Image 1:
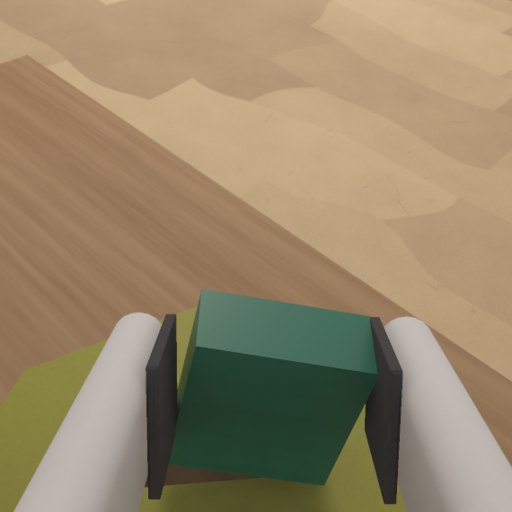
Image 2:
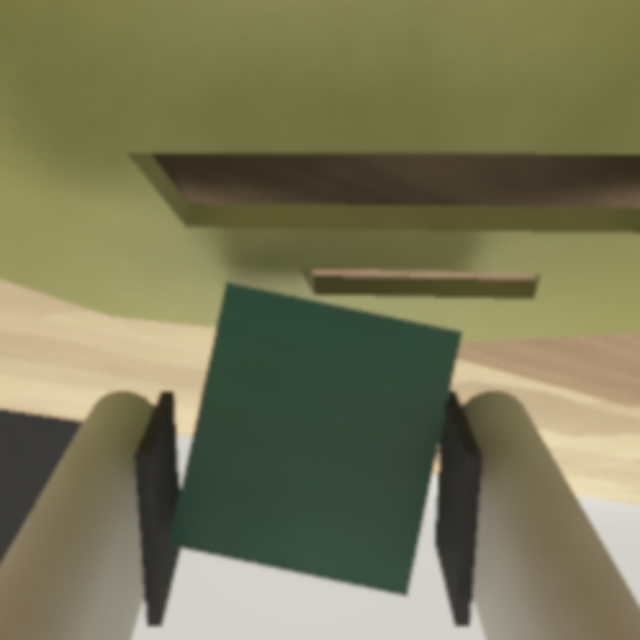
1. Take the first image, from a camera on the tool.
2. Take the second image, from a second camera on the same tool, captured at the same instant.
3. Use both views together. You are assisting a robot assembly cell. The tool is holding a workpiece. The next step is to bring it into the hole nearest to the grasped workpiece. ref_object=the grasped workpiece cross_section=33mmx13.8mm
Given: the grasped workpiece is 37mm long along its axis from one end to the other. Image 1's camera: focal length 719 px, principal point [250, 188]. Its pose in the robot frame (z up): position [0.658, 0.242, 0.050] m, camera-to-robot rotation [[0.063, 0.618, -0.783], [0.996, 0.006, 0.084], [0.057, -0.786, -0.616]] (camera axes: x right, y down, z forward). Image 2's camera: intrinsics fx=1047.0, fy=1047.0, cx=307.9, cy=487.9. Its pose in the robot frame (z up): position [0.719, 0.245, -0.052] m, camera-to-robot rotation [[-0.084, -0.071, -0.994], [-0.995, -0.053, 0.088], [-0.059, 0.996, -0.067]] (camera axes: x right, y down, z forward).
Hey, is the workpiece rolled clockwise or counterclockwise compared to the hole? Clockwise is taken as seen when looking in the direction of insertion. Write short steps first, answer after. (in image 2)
Across its leading end, its midline runs from [230, 293] to [455, 341]
Matched to the hole, that would run from [232, 297] to [456, 337]
So it's rolled about 8° clockwise
=> clockwise
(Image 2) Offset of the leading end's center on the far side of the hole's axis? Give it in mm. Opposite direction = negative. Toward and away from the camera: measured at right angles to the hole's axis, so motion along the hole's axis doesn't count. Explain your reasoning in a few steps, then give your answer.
Image 2: leading end at [342, 317], hole at [420, 284]
Image 1: leading end at [246, 445], hole at [195, 452]
Let g be the gap along the axis, d the offset away from image 2's camera, and s the offset to the right in image 2
s ≈ -10.8 mm
In image 2 it looks 4.9 mm out along the axis: 0.97 g + 0.26 d + 0.01 s = 4.9
In image 1 it looks 1.4 mm out along the axis: 0.53 g + 0.85 d + 0.01 s = 1.4
Solving: g = 5.6 mm, d = -1.7 mm
=> -1.7
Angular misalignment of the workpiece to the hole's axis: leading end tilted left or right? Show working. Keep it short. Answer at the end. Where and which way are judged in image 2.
Leading end at [342, 317]
30 mm back along its center line: [298, 522]
If it were straight, that would be at [330, 526]
The difference has a component of 32.2 px left
At about 7.06 px/mm, that's 32.2 / 7.06 = 4.6 mm
Its rear end leans asin(4.6 / 30) = 9° that way, so its leading end points right
=> right
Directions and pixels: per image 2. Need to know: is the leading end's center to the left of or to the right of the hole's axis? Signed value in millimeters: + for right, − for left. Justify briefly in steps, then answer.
Leading end at [342, 317], hole at [420, 284]
Gap along the axis ≈ 5.7 mm
Pushed straight in, it lands at [344, 278]
Its miss has a component of 75.5 px left
Scale that way ≈ 6.96 px/mm
Offset = 75.5 / 6.96 = 10.8 mm
=> -10.8
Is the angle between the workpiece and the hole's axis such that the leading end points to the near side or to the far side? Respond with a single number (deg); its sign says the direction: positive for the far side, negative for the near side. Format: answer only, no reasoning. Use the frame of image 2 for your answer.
0
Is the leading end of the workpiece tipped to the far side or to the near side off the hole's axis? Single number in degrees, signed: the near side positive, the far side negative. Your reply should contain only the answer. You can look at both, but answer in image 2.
0
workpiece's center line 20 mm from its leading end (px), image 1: [267, 387]
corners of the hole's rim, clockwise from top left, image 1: [118, 430], [266, 419], [275, 476], [117, 489]
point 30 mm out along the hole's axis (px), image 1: [197, 365]
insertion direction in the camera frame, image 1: [-0.06, 0.79, 0.62]
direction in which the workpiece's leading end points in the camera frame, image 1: [-0.21, 0.78, 0.59]
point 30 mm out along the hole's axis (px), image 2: [409, 491]
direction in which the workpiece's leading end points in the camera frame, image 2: [0.21, -0.98, 0.05]
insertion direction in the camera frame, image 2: [0.06, -1.00, 0.07]
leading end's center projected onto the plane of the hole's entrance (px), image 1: [245, 459]
